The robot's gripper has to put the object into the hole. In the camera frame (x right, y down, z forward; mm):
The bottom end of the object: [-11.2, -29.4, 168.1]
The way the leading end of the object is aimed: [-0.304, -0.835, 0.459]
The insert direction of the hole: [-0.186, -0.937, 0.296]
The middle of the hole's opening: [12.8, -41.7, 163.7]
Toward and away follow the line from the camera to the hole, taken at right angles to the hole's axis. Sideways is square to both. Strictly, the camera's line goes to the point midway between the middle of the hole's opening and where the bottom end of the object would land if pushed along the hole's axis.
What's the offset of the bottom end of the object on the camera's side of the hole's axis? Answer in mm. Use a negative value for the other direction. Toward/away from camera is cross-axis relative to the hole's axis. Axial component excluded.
-5.1

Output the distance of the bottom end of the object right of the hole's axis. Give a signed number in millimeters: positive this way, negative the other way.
-26.2

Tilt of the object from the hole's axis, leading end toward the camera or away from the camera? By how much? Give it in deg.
away, 10°

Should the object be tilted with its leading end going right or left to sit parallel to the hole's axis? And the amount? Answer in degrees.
right, 8°
